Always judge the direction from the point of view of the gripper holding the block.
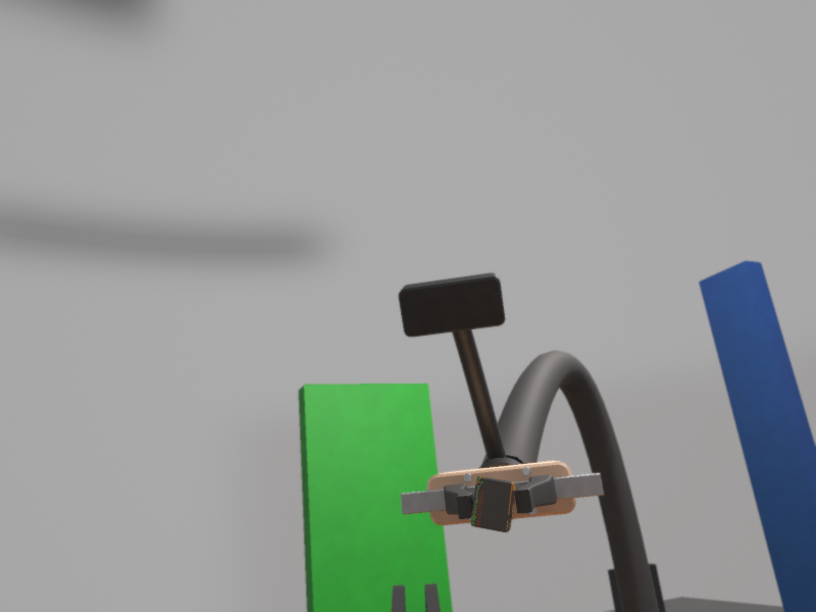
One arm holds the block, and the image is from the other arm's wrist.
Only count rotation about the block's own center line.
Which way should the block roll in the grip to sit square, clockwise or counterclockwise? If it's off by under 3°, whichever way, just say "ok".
clockwise
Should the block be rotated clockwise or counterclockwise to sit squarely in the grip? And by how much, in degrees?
clockwise, 15°
